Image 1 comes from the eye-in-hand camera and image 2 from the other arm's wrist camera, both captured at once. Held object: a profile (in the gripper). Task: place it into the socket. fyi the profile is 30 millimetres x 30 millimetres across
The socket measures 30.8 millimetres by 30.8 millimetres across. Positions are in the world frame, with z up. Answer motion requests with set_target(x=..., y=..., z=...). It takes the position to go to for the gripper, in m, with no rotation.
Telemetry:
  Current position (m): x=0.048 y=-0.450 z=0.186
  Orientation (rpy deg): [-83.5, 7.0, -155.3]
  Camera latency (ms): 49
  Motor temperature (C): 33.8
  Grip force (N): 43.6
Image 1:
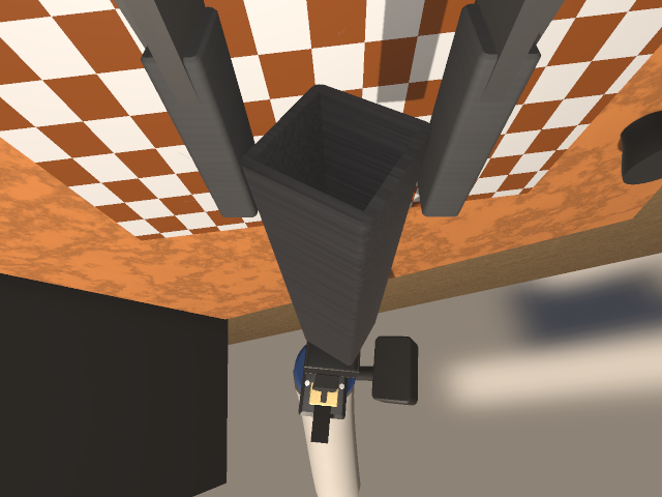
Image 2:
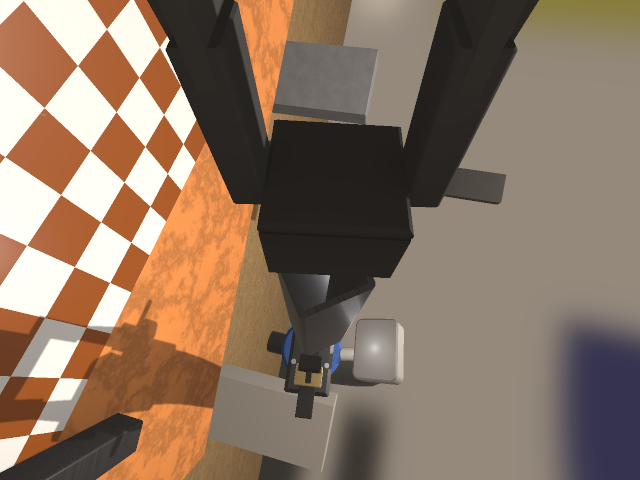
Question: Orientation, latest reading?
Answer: [-83.5, 7.0, -155.3]
